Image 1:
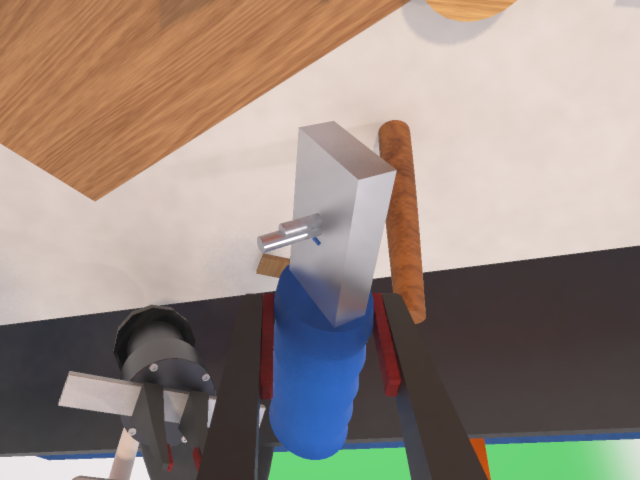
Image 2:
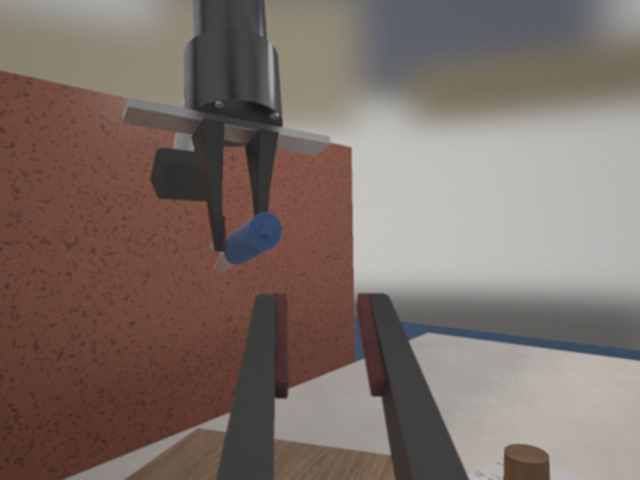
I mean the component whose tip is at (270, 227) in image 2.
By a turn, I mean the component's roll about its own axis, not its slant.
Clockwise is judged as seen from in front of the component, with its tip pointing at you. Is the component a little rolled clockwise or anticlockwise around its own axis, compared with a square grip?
clockwise

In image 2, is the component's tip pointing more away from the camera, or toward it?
toward

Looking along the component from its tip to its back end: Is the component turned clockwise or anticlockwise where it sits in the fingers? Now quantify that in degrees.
clockwise, 27°
